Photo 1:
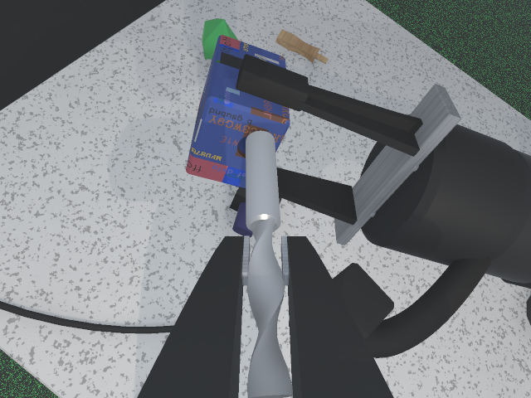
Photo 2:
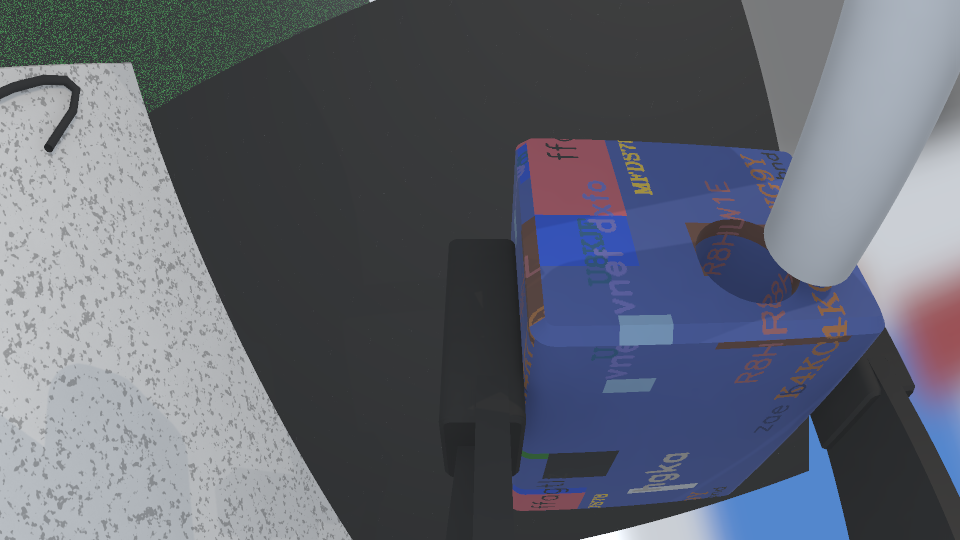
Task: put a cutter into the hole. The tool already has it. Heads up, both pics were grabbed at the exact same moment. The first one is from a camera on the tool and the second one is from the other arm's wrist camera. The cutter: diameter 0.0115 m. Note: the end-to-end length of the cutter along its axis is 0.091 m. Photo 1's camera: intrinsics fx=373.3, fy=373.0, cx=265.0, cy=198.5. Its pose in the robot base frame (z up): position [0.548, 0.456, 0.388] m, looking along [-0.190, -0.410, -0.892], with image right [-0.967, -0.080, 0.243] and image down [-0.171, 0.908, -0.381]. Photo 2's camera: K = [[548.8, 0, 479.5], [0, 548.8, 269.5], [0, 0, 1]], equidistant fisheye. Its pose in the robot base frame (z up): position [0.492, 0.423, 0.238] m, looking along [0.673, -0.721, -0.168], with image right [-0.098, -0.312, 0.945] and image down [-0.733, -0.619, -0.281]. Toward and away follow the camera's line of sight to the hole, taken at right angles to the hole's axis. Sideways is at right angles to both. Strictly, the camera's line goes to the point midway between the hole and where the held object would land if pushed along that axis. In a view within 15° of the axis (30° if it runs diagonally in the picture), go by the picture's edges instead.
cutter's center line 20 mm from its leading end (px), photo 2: (874, 107)
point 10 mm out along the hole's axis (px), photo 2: (780, 189)
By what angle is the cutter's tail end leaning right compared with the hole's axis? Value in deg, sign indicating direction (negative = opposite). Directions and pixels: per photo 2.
-1
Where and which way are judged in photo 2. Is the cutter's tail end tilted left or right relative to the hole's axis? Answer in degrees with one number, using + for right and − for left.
-1
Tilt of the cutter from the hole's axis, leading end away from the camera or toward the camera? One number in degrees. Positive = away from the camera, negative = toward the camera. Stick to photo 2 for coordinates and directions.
5
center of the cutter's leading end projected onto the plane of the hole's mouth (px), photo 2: (799, 263)
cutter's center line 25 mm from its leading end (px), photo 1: (262, 188)
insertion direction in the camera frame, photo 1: [0.00, -0.74, 0.67]
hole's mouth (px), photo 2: (749, 258)
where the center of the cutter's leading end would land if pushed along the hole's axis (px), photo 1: (260, 136)
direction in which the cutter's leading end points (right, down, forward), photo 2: [0.07, 0.62, 0.78]
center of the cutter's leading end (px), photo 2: (806, 251)
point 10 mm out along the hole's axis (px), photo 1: (252, 164)
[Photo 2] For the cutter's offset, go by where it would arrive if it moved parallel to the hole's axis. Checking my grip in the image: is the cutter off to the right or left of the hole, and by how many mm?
Right, 5.6 mm
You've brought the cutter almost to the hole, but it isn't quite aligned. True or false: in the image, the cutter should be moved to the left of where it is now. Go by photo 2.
True
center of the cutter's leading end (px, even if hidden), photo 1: (260, 139)
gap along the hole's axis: 2.0 mm
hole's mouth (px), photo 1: (252, 147)
